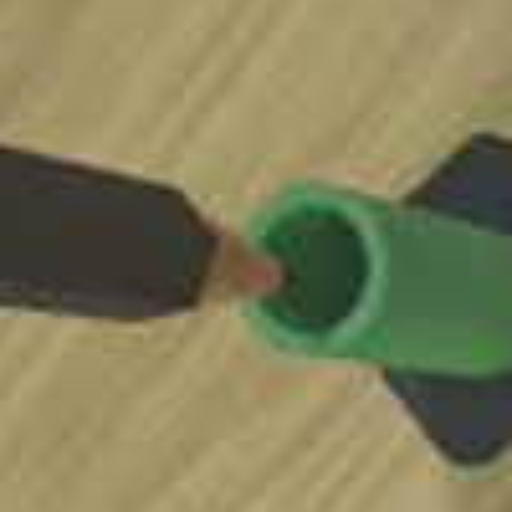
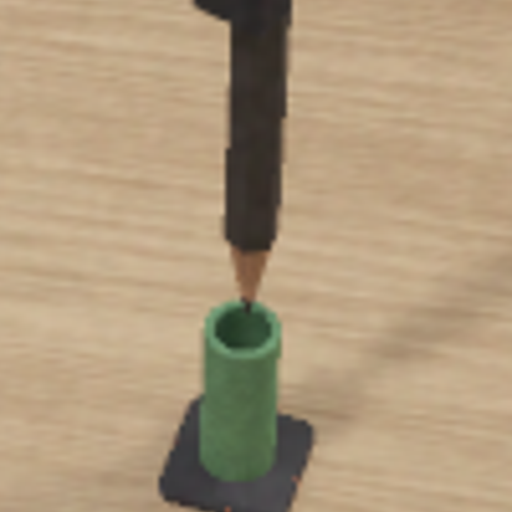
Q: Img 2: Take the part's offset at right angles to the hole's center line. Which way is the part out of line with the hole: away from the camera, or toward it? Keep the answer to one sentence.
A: It is out of line away from the camera.

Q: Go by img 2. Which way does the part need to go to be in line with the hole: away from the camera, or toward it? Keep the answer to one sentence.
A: It needs to go toward the camera.

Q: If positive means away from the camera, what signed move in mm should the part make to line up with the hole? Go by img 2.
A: -1.2 mm

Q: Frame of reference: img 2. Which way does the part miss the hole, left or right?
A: right

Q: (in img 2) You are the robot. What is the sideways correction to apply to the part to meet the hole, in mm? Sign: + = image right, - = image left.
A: -0.7 mm

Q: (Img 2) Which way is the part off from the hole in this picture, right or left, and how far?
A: Right, 0.7 mm
